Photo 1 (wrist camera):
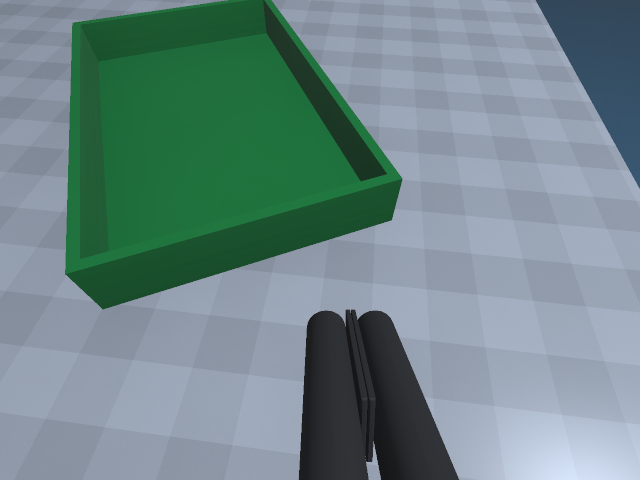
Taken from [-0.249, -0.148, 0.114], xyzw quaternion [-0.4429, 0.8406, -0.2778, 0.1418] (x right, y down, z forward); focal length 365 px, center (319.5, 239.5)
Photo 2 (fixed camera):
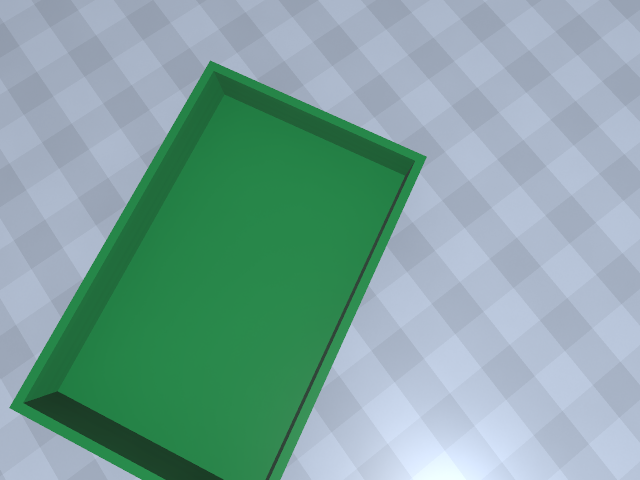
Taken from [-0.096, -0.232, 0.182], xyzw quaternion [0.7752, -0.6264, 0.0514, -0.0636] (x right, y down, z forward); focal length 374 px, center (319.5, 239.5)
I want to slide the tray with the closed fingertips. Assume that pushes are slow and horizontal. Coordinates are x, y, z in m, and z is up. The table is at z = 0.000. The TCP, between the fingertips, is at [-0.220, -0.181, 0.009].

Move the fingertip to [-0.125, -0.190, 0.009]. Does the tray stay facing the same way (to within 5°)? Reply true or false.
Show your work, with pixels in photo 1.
The push goes from [349, 332] to [234, 149].
In photo 1, it goes mostly up.
The center of mass is at [211, 116]. Projected to the push's height, it's at [209, 111].
The push's line passes through the center of mass.
Pushing up, through the center of mass, slides it with almost no turn.
Answer: true
